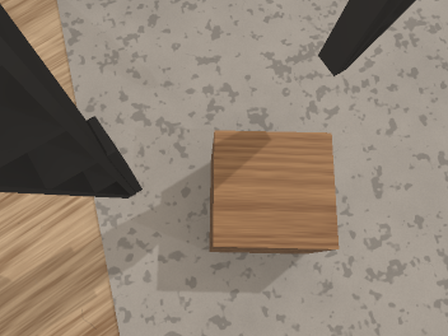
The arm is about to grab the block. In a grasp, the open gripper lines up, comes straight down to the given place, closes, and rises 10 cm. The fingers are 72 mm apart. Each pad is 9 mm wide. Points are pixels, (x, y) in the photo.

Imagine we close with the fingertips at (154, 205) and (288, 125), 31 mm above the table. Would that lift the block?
No.
